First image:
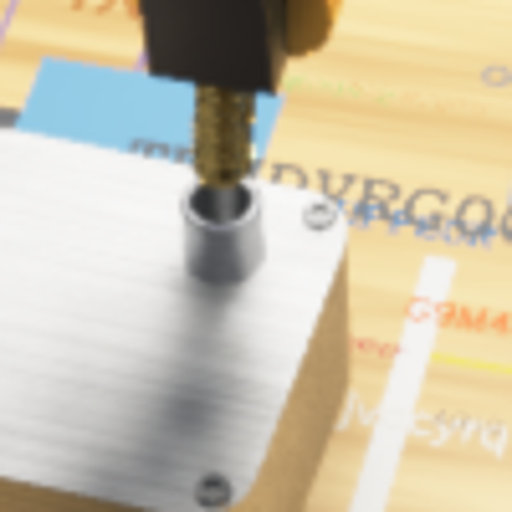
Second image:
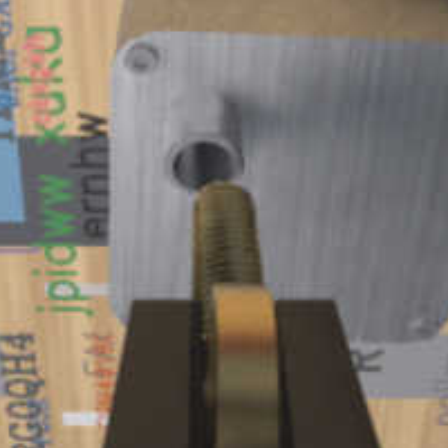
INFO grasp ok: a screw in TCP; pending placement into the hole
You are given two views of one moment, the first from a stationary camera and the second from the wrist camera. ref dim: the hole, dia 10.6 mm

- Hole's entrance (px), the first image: [221, 200]
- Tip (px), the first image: [220, 166]
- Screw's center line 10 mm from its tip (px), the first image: [223, 126]
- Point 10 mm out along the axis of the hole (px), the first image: [218, 159]
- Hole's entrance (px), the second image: [203, 167]
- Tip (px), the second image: [223, 207]
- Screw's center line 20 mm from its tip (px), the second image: [228, 295]
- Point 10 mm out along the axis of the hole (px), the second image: [204, 206]
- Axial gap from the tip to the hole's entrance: 11.9 mm
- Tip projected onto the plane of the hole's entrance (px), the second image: [221, 161]
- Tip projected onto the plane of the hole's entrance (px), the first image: [224, 215]

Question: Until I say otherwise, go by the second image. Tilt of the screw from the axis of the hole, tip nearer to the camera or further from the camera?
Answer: Further

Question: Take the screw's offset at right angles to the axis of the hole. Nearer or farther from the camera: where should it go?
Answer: farther

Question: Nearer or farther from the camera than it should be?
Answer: nearer

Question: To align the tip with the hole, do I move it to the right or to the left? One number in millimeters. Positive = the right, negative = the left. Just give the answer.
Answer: -3.1

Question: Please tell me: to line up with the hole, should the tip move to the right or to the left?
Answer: Left

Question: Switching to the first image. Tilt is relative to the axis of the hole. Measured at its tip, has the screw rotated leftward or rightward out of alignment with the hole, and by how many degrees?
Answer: Leftward, 5°

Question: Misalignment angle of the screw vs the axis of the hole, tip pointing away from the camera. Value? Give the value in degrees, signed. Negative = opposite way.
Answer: 1

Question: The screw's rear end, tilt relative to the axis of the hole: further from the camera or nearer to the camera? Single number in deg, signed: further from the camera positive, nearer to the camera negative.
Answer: -1
